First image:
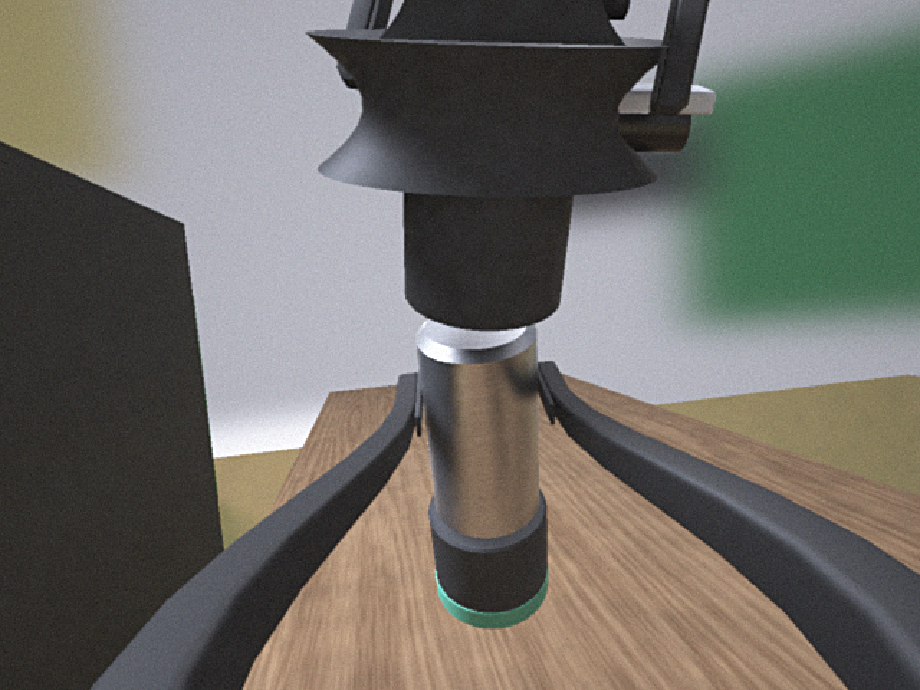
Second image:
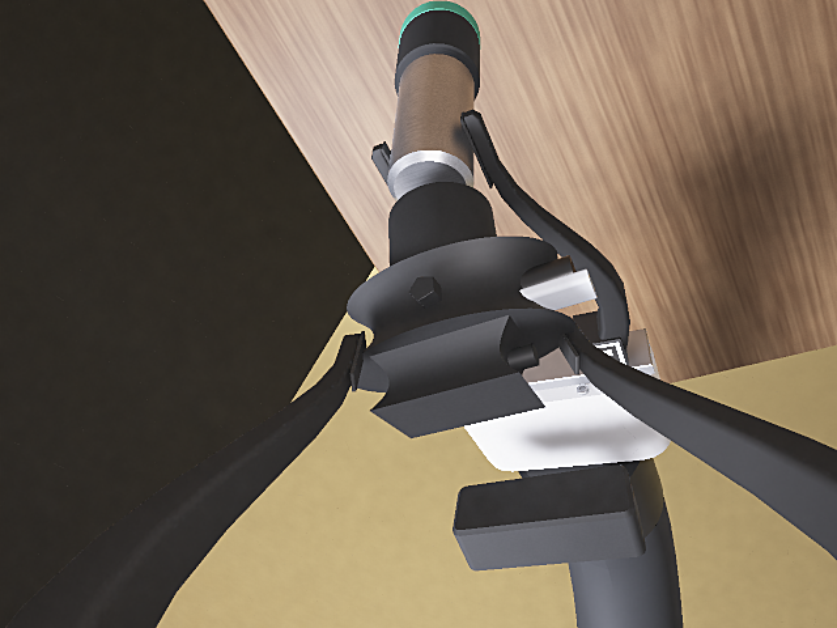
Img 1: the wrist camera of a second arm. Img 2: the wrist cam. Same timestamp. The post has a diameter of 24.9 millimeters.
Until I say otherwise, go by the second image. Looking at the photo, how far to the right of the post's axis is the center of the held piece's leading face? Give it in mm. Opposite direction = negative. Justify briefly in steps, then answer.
Leading end at x=440, y=220, post at x=430, y=189
Gap along the axis ≈ 8.5 mm
Pushed straight on, it lands at x=441, y=198
Its miss has a component of 11.9 px to the right
Scale that way ≈ 3.47 px/mm
Offset = 11.9 / 3.47 = 3.4 mm
Final answer: +3.4
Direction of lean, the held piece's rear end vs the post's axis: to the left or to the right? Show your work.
Leading end at x=440, y=220
50 mm back along its center line: x=456, y=379
If it were straight, that would be at x=432, y=379
The difference has a component of 23.2 px to the right
At about 4.31 px/mm, that's 23.2 / 4.31 = 5.4 mm
Its rear end leans asin(5.4 / 50) = 6° that way, so its leading end points to the left
Final answer: right
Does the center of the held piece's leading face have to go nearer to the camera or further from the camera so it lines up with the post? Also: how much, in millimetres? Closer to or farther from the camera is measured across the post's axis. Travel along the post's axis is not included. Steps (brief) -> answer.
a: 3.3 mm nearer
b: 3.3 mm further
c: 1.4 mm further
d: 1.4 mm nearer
The second image: leading end at x=440, y=220, post at x=430, y=189
The first image: leading end at x=482, y=294, post at x=475, y=324
Let g be the gap along the axis, d the offset away from the second image's camera, and s the offset to the right in the second image
s ≈ 3.4 mm
In the second image it looks 8.3 mm out along the axis: 0.7 g + 0.72 d - 0.01 s = 8.3
In the first image it looks 5.7 mm out along the axis: 0.9 g - 0.41 d - 0.19 s = 5.7
Solving: g = 8.5 mm, d = 3.3 mm
Final answer: a
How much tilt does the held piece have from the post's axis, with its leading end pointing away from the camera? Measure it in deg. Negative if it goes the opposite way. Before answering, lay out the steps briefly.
If it were straight, the held piece would be seen about 47° from end-on
It's seen about 47° from end-on
Its rear end leans 47 - 47 = 0°
Final answer: 0
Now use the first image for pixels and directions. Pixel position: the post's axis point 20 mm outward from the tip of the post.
x=468, y=229
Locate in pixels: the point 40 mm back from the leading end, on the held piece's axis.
x=495, y=63
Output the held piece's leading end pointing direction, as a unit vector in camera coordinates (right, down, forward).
[-0.03, 0.86, 0.51]
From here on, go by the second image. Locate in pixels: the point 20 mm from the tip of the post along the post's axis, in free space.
x=426, y=243
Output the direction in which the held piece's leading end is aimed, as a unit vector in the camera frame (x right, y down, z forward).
[-0.05, -0.83, 0.55]
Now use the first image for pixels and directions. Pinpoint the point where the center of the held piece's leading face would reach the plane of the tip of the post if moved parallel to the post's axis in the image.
x=484, y=334
